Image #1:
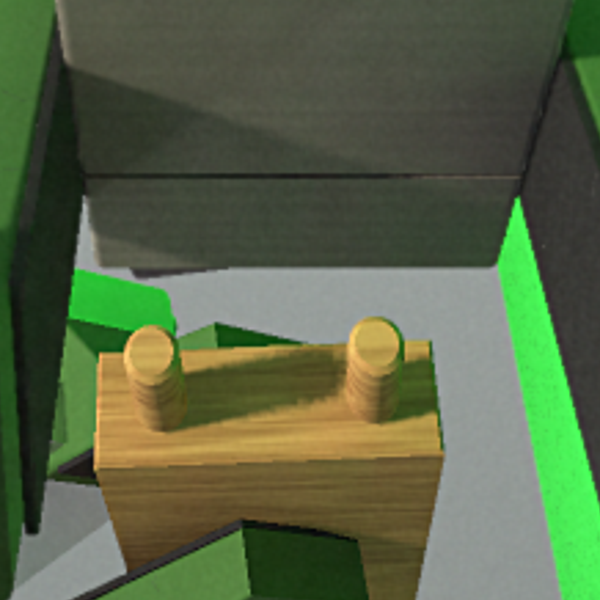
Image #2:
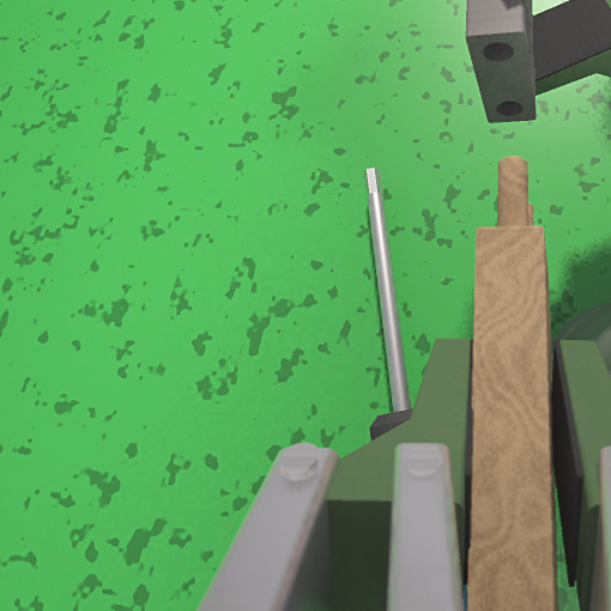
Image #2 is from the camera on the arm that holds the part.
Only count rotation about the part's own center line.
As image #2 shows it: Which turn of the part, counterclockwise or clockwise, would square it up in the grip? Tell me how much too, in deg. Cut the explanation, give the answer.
Clockwise, 7.1°

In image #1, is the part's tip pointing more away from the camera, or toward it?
Toward

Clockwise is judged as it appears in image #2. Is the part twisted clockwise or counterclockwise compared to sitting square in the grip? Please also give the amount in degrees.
Counterclockwise, 7.1°

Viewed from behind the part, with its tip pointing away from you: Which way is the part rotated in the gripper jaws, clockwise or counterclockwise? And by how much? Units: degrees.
Counterclockwise, 7.1°
